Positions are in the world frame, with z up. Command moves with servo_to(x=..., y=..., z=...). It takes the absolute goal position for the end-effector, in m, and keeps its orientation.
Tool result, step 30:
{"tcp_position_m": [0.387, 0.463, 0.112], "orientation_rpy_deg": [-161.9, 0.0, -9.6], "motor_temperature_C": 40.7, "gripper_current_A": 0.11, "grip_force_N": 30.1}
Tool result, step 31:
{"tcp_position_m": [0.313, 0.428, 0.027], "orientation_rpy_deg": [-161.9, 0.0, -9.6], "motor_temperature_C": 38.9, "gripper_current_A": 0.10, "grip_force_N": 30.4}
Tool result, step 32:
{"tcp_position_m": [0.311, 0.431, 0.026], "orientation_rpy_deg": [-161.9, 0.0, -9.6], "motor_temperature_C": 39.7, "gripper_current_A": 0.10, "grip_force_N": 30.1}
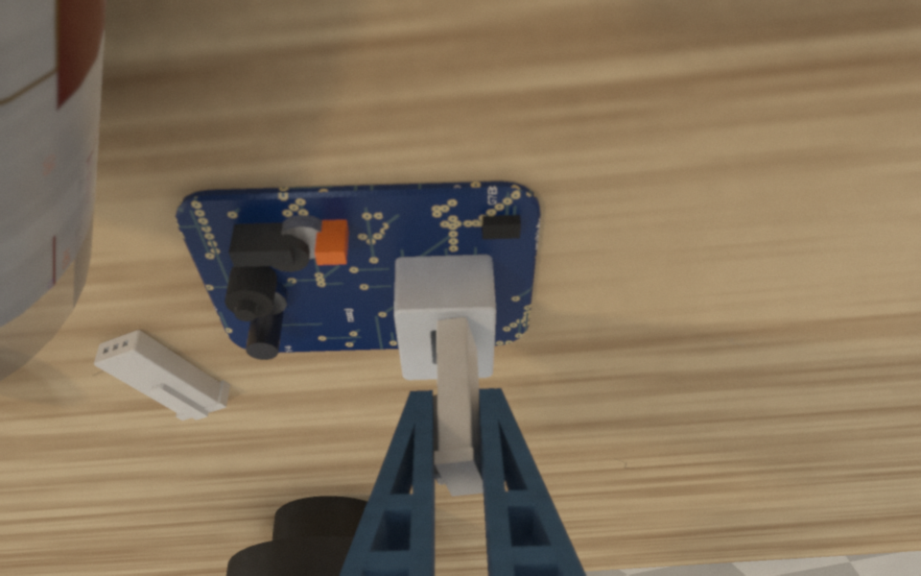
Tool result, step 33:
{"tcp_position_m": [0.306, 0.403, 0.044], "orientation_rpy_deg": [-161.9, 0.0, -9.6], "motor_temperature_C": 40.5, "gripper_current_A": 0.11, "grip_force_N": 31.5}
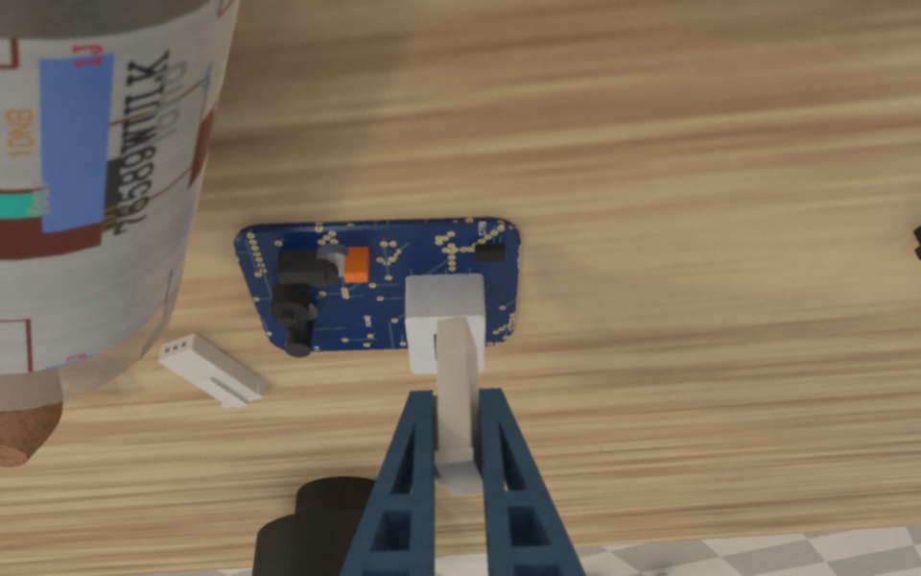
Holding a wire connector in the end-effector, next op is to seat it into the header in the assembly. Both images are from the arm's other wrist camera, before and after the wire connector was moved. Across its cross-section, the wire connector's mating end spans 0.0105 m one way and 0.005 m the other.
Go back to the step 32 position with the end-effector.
servo_to(x=0.311, y=0.431, z=0.026)
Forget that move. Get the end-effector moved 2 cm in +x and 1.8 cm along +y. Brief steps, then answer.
Now at [0.306, 0.403, 0.044]
Move by [0.020, 0.018, 0.000]
x: 0.306 + 0.020 = 0.326
y: 0.403 + 0.018 = 0.421
z: 0.044 + 0.000 = 0.044
Answer: servo_to(x=0.326, y=0.421, z=0.044)
